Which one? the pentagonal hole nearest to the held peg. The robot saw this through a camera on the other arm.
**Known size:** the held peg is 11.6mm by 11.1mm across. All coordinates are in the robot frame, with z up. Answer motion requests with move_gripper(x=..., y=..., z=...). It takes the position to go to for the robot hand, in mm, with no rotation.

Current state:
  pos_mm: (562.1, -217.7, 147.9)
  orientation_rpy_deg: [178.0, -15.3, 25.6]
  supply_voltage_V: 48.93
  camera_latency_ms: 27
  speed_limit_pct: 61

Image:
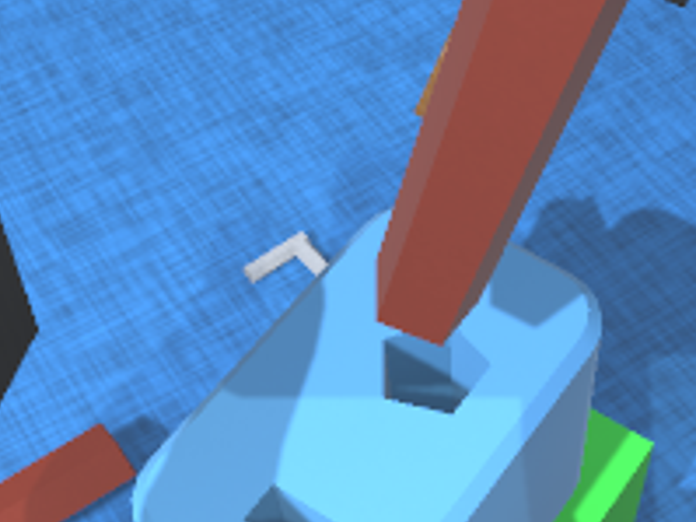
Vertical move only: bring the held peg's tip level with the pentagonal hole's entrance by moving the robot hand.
move_gripper(x=562.1, y=-217.7, z=129.0)
